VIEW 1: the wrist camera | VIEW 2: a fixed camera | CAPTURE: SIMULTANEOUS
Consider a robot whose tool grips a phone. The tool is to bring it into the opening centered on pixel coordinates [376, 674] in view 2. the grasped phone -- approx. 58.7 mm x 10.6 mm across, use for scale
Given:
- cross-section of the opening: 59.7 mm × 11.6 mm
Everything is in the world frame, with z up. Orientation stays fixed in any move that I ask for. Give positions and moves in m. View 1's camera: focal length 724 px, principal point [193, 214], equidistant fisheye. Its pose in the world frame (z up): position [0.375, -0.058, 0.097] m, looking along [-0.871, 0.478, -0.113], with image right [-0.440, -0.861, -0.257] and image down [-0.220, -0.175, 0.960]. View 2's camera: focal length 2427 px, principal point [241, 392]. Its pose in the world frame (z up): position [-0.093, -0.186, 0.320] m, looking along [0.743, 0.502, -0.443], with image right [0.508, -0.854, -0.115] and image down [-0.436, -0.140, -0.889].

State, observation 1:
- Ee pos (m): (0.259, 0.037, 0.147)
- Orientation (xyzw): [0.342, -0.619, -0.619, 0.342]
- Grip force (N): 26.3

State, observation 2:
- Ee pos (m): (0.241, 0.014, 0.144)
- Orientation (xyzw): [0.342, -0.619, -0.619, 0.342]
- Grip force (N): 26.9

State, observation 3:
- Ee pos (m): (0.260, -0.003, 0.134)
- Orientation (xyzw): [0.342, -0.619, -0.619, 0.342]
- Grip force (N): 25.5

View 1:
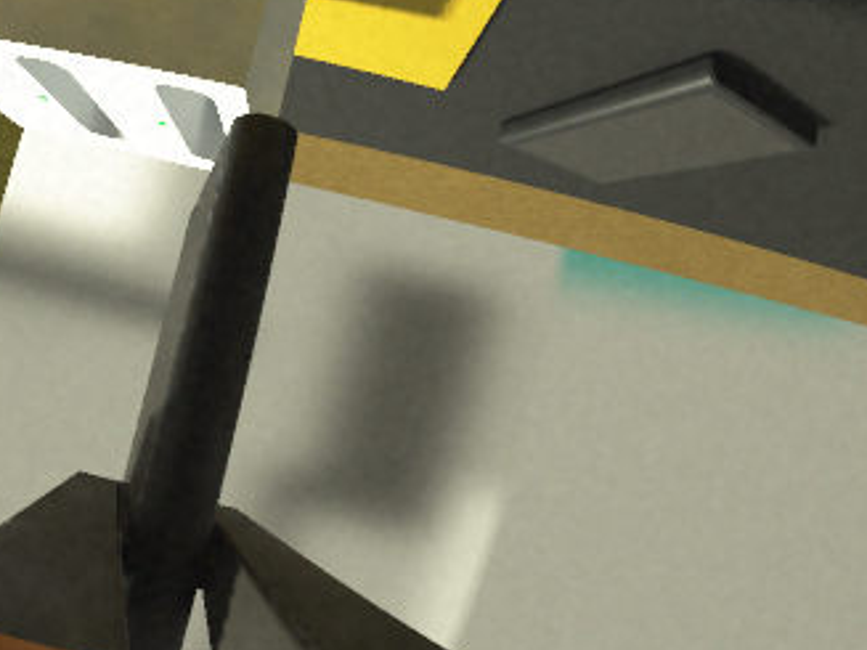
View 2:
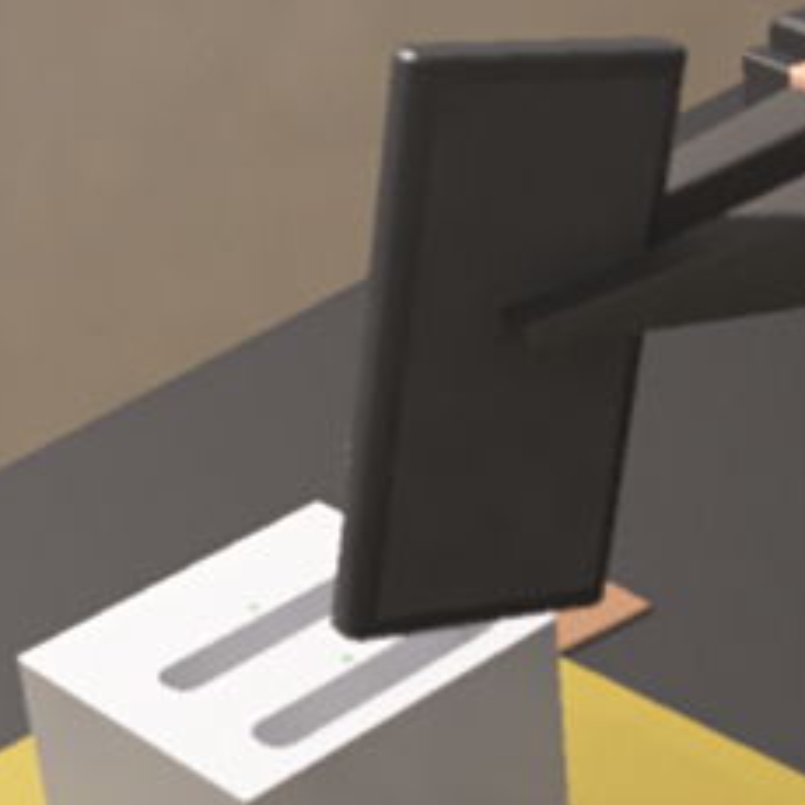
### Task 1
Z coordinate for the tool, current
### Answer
0.134
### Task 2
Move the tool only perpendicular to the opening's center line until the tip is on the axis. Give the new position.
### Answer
(0.250, 0.013, 0.134)
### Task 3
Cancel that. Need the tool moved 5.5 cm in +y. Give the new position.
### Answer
(0.260, 0.052, 0.134)
